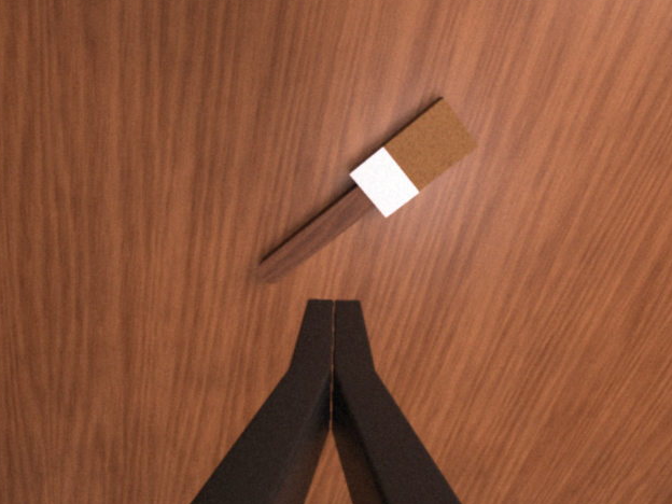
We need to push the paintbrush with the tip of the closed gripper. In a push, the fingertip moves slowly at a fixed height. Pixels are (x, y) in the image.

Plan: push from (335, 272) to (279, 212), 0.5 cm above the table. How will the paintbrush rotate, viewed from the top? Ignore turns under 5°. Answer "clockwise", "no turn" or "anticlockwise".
clockwise
